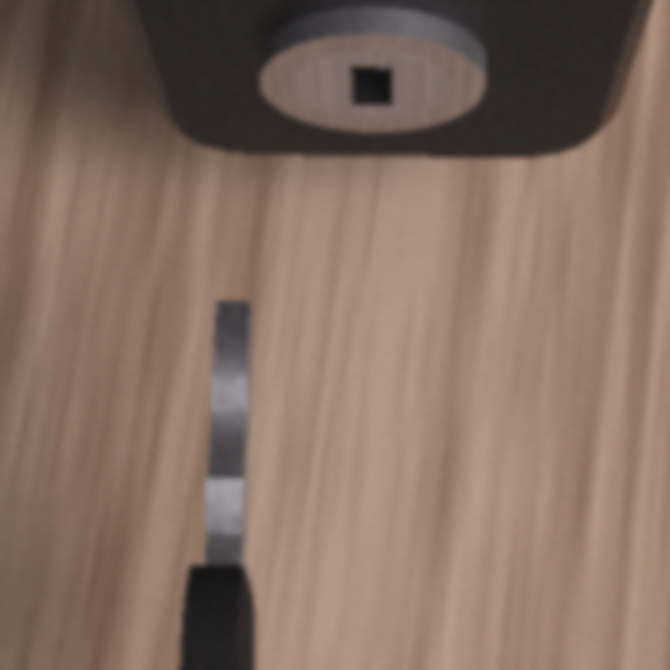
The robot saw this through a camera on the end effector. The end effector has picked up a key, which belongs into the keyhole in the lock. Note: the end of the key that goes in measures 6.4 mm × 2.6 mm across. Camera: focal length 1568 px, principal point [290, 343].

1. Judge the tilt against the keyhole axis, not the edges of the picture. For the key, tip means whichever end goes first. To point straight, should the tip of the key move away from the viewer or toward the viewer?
toward

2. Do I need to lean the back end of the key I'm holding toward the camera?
No.

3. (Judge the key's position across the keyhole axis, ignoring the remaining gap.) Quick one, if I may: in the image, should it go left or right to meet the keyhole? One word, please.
right
